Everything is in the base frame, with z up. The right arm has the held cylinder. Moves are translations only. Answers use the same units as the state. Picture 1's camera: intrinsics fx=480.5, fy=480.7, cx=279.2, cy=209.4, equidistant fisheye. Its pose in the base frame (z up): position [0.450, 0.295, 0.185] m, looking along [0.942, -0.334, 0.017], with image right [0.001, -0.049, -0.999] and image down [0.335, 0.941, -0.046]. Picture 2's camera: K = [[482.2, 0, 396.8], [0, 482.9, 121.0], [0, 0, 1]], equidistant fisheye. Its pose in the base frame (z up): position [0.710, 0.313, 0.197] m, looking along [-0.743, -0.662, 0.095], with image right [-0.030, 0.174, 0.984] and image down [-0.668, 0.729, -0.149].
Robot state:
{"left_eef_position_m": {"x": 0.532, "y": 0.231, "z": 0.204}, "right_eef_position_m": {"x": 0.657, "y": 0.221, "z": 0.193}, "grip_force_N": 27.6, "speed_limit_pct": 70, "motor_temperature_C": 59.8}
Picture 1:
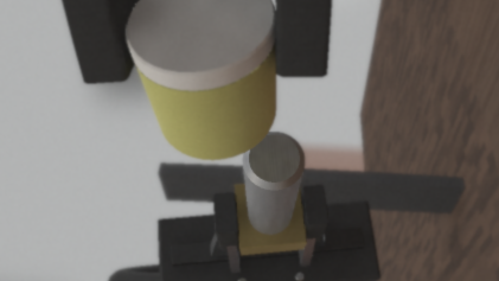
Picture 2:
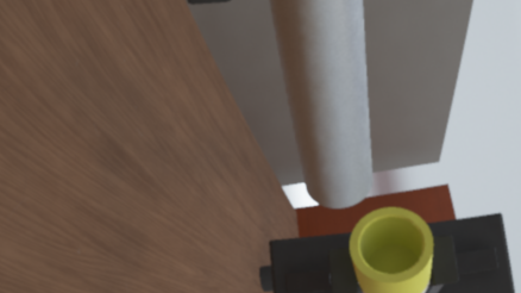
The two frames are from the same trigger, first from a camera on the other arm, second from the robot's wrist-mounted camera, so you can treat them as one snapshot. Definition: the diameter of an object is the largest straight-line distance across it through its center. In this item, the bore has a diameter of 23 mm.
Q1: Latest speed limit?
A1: 70%
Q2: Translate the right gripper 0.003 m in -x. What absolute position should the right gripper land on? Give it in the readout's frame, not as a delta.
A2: {"x": 0.654, "y": 0.221, "z": 0.193}
